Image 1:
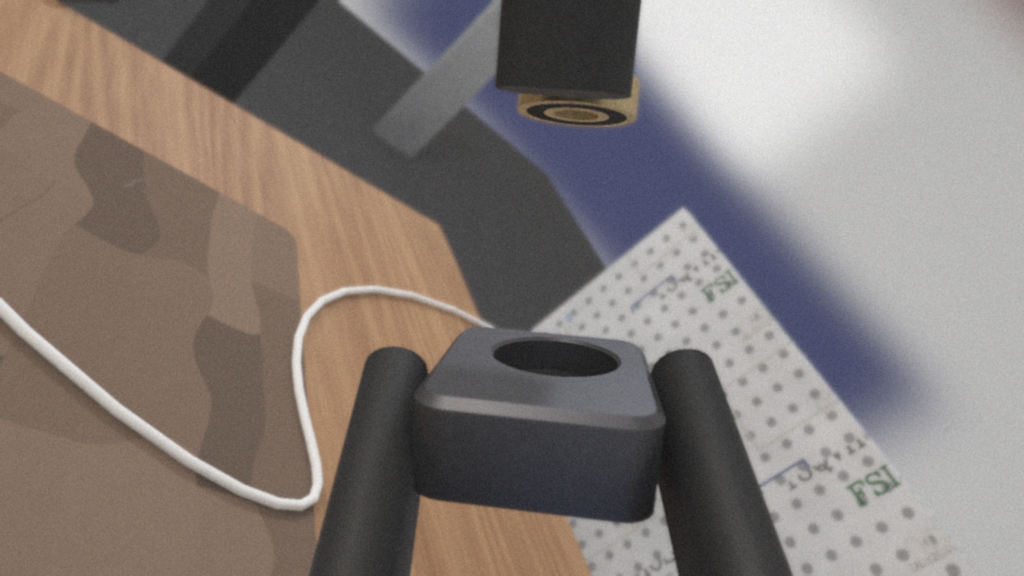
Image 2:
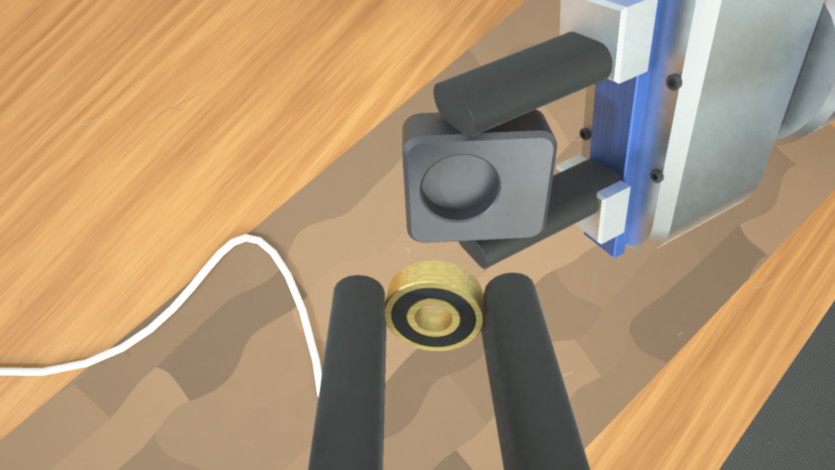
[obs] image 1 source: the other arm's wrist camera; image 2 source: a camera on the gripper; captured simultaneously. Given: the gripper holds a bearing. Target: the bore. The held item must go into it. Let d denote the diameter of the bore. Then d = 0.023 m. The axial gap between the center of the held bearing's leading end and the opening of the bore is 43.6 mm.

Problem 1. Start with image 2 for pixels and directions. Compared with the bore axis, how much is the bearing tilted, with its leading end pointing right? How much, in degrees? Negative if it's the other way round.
7

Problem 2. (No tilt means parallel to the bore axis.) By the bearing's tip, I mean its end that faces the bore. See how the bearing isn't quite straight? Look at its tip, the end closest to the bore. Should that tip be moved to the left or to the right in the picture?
Left

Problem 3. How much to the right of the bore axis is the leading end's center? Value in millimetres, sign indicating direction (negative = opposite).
-9.8

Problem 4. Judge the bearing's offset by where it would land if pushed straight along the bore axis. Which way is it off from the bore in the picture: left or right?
Left

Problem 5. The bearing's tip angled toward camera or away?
away

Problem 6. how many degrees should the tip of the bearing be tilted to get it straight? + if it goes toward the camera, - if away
+2°
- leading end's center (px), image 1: [576, 115]
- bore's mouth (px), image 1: [555, 354]
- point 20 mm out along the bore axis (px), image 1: [564, 247]
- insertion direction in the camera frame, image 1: [-0.07, 0.98, 0.20]
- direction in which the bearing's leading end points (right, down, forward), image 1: [-0.10, 0.99, 0.07]
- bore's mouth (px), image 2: [460, 190]
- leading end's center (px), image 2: [435, 297]
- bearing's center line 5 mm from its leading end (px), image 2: [433, 313]
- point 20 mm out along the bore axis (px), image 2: [467, 231]
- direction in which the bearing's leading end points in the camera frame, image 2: [0.10, -0.61, 0.79]
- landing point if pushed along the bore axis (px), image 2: [427, 192]
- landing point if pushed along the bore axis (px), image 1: [557, 340]

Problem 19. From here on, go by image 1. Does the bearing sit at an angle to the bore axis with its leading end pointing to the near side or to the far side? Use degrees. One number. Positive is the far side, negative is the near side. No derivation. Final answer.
-7
